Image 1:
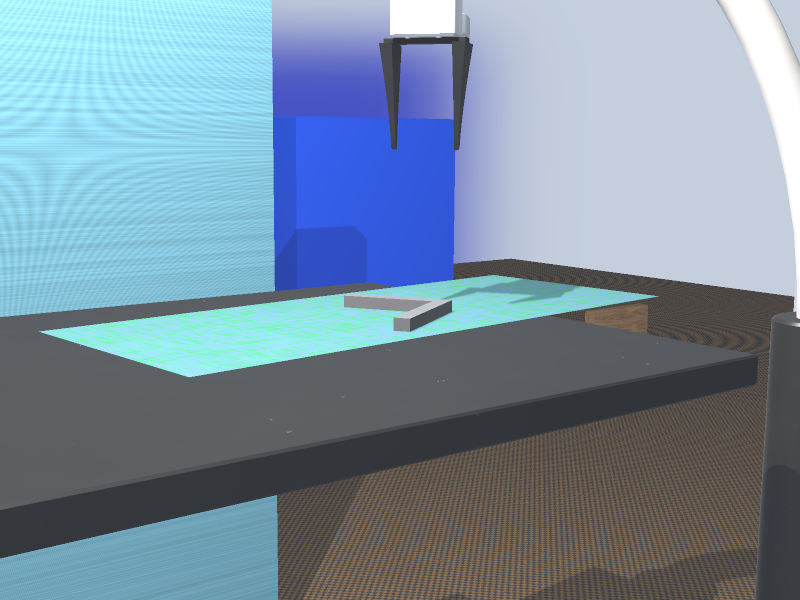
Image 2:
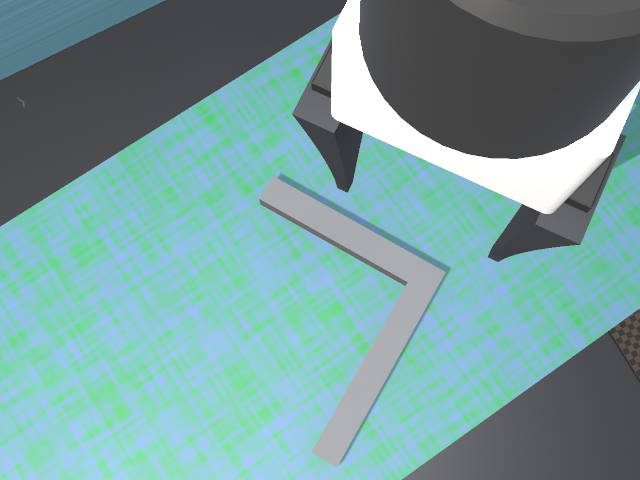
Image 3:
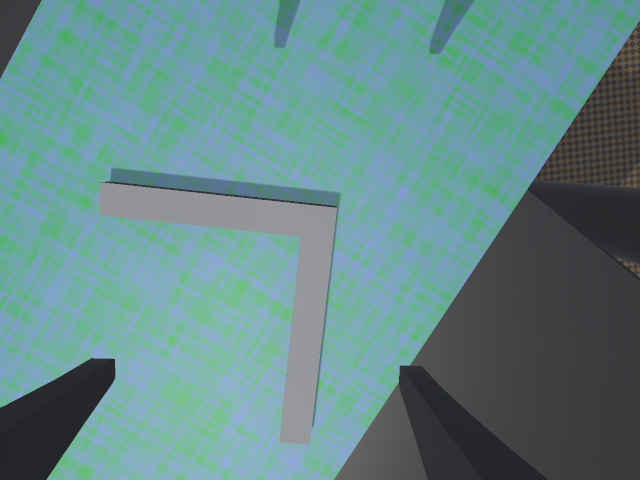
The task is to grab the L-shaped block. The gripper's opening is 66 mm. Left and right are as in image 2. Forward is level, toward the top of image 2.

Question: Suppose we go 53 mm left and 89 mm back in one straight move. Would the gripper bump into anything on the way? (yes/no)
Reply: no
